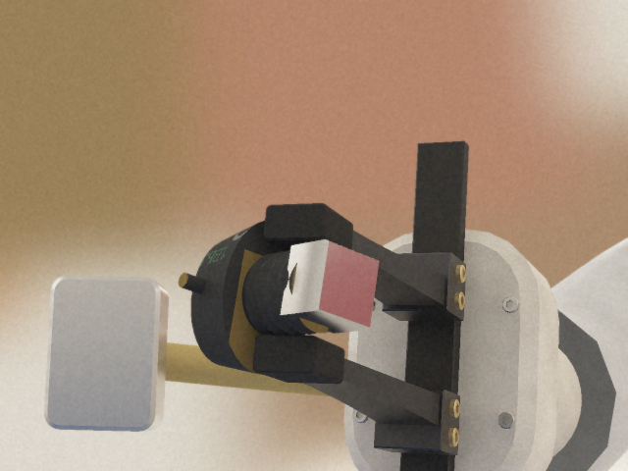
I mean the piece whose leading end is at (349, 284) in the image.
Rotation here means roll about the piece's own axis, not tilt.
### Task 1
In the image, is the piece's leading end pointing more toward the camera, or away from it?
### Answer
toward
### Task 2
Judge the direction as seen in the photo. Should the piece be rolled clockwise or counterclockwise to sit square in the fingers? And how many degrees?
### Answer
counterclockwise, 6 deg
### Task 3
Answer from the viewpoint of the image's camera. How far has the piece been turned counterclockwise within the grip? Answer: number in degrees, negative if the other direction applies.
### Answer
-6
